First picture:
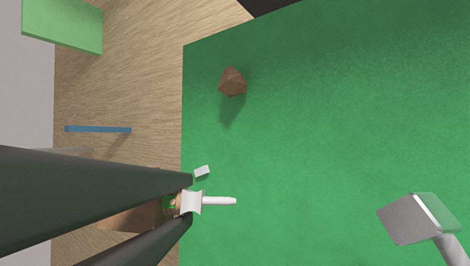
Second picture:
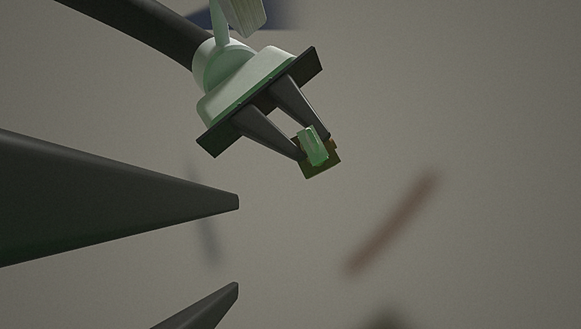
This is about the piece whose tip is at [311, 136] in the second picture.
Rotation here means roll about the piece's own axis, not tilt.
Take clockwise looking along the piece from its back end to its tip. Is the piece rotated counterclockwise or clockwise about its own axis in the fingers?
counterclockwise
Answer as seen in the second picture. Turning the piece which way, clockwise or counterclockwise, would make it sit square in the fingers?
counterclockwise
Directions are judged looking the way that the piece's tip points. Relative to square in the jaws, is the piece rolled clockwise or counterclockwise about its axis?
counterclockwise
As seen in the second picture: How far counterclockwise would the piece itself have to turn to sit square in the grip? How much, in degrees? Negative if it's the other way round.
14
